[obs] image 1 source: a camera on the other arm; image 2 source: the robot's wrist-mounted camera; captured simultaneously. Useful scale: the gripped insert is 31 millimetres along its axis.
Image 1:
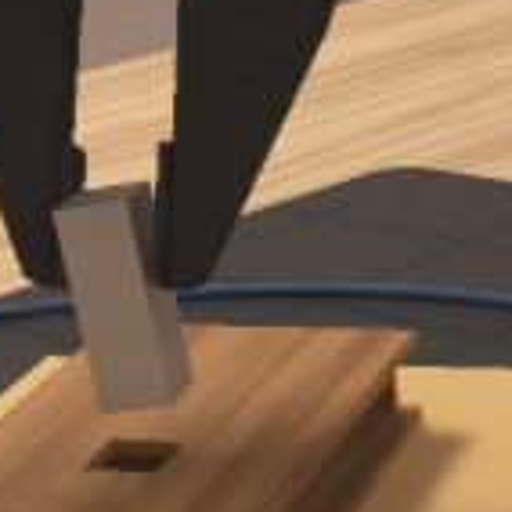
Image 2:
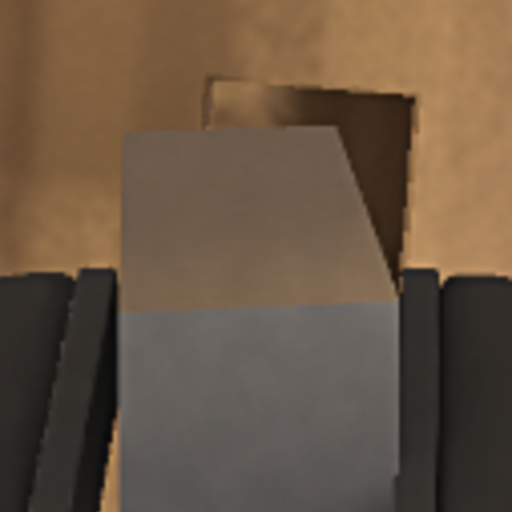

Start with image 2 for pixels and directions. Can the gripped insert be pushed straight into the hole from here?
Not yet. Swing the gripped insert's back end 7 deg left, pivoting on its tip. Roll it 4 deg clockwise, as seen from its back end. Move the gripped insert 4 mm right. Then push it straight in.
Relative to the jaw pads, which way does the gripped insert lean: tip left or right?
Left
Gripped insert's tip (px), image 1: (147, 397)
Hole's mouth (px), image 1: (131, 455)
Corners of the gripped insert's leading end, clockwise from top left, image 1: (124, 388), (194, 379), (172, 406), (100, 414)
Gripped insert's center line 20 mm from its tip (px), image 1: (117, 266)
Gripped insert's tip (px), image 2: (229, 233)
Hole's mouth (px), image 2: (304, 191)
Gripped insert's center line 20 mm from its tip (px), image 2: (247, 358)
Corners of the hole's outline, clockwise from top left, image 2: (209, 81), (415, 96), (398, 300), (194, 285)
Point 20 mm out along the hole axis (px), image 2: (283, 295)
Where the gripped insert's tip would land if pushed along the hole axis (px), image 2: (242, 190)
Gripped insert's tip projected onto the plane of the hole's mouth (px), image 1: (154, 455)
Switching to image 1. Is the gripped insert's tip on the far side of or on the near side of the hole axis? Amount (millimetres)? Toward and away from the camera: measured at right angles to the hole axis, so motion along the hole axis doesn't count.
1 mm to the near side
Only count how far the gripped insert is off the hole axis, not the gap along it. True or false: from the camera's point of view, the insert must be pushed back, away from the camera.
True
